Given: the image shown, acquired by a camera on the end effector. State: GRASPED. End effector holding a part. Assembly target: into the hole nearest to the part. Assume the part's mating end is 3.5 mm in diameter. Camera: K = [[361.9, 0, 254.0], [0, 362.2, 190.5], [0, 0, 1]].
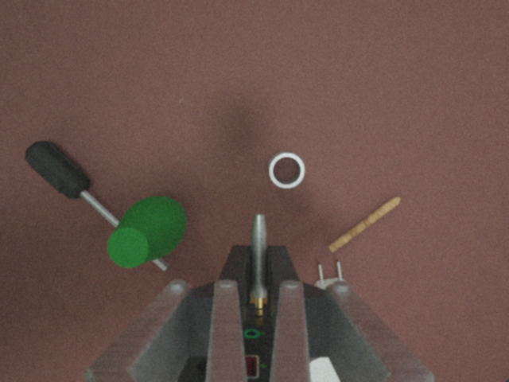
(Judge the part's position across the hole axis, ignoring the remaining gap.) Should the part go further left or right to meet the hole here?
left

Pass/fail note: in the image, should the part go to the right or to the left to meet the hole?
To the left

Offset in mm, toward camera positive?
-3 mm
